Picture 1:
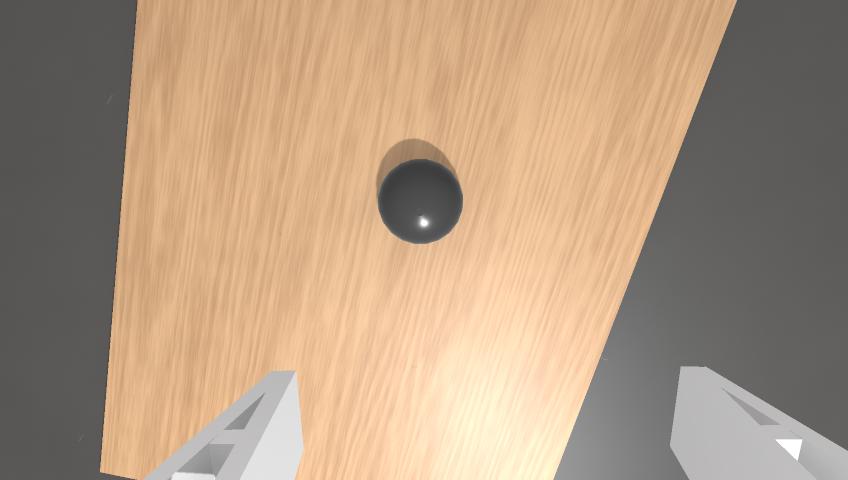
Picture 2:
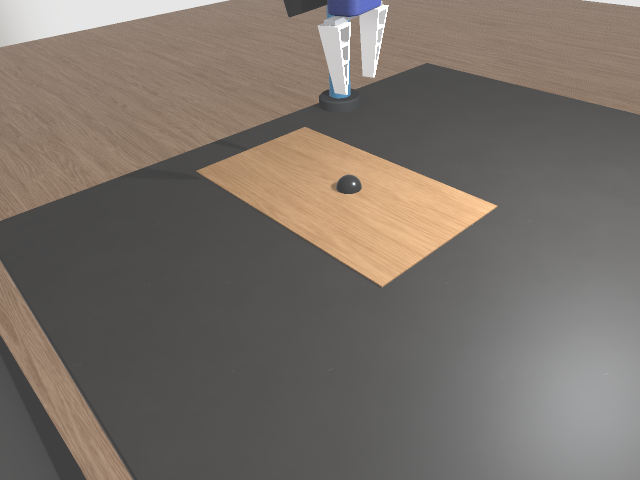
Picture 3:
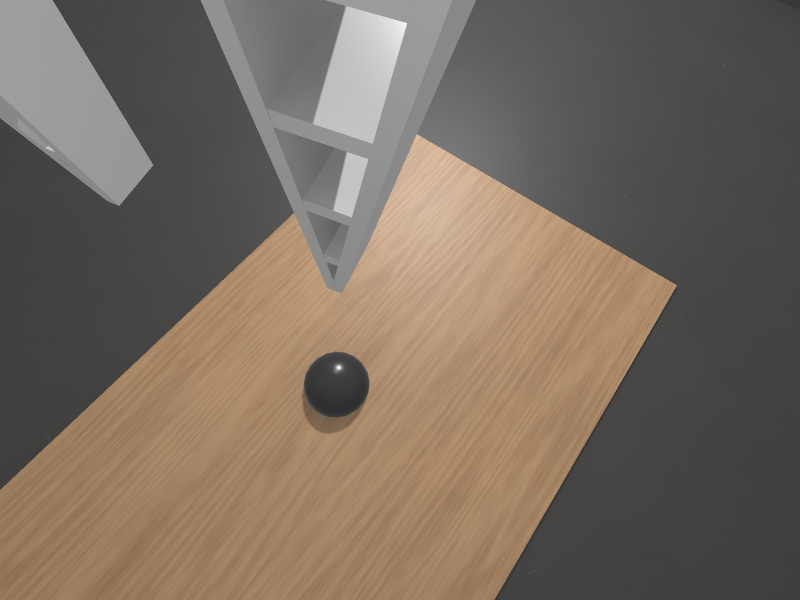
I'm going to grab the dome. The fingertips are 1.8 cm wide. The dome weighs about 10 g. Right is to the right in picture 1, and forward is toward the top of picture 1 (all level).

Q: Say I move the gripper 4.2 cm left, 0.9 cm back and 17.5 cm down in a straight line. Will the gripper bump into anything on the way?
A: Yes
